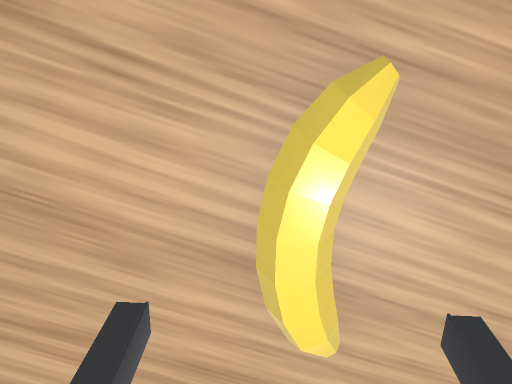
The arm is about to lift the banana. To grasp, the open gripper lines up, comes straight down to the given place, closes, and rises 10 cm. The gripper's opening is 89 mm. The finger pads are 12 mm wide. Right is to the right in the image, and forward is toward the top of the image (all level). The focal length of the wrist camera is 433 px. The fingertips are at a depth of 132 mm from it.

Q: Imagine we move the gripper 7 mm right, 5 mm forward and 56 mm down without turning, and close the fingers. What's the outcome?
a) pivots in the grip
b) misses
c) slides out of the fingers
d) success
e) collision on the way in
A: d

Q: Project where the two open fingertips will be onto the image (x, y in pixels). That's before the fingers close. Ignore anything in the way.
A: (200, 226) and (412, 233)

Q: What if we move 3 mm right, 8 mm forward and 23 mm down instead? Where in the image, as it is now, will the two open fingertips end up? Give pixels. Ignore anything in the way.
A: (172, 257) and (430, 267)

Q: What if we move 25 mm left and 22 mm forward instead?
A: (57, 253) and (365, 264)

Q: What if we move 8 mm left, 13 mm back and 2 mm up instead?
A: (126, 355) and (412, 367)

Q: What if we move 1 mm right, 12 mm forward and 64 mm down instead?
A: (189, 203) and (395, 210)
